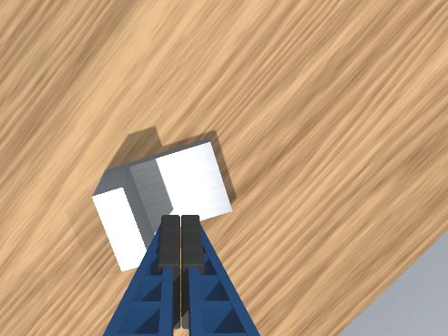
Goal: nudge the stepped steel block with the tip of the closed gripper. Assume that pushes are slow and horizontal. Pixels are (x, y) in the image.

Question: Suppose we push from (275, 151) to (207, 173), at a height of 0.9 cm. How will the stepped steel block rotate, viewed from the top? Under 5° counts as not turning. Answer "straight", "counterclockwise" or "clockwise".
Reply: straight
